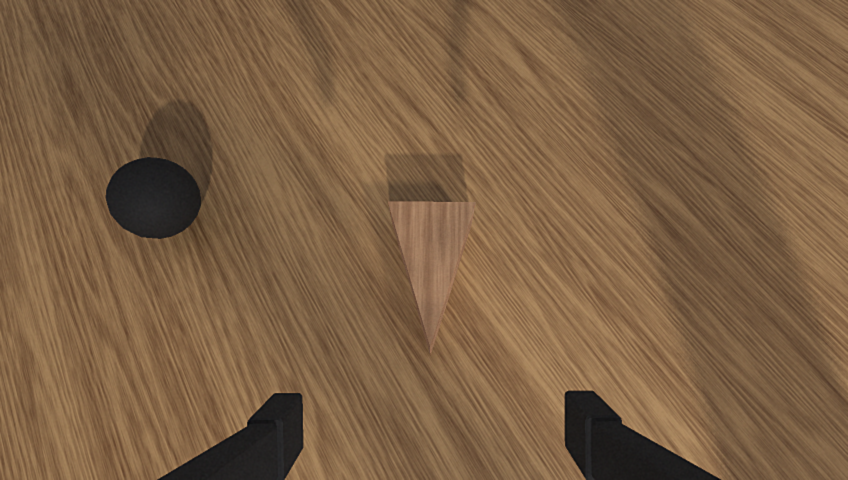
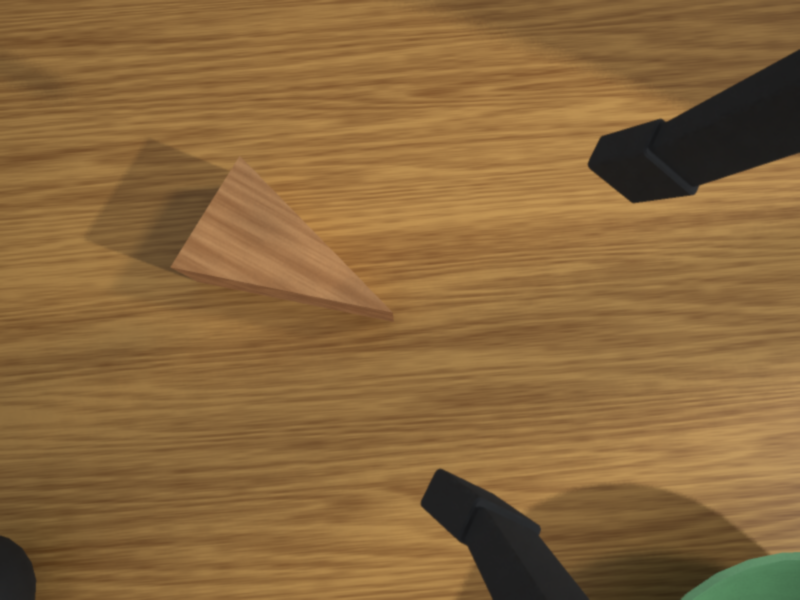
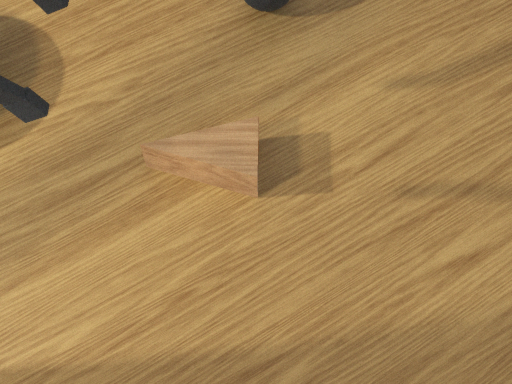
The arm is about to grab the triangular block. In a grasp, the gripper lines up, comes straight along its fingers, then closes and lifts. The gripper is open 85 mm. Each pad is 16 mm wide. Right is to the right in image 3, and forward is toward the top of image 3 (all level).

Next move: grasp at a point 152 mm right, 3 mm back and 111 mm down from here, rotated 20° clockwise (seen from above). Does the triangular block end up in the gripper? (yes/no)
no
